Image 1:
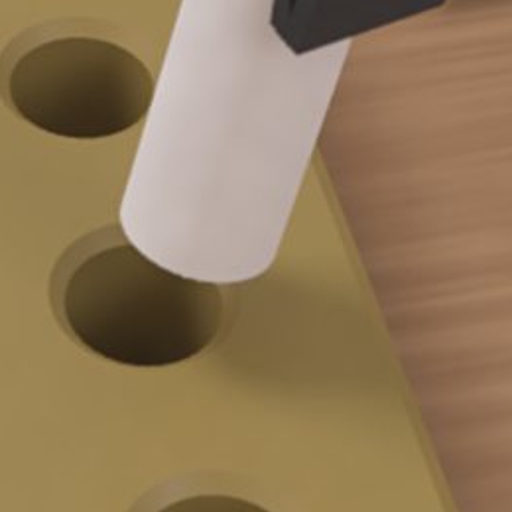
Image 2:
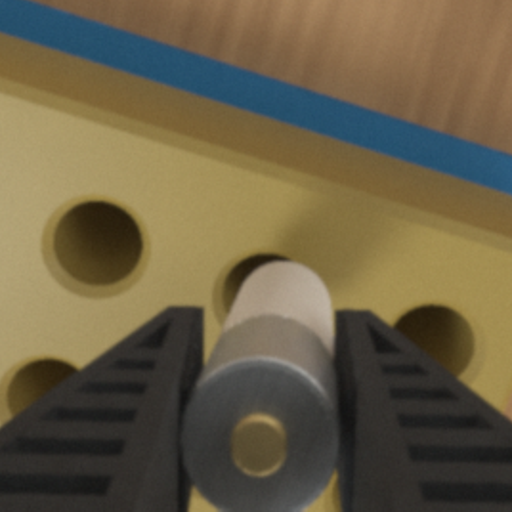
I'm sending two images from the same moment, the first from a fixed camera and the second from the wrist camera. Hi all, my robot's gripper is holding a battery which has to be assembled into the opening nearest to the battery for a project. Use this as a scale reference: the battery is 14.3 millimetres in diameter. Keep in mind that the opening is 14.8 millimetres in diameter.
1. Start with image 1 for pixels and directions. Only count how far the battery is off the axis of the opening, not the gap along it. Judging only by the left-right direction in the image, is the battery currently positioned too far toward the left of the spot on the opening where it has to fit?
No
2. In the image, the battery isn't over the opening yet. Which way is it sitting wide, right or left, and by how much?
Right, 4.1 mm
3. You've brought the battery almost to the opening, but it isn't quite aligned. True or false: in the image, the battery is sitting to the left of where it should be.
False
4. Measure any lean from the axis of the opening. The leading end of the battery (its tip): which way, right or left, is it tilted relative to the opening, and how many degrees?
Left, 9°
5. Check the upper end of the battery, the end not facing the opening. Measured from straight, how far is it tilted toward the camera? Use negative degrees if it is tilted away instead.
-10°
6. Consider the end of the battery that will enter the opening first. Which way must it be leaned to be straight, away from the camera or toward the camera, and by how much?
Away from the camera, 10°
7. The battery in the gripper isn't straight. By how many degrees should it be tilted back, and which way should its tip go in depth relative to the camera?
10°, tip away from the camera
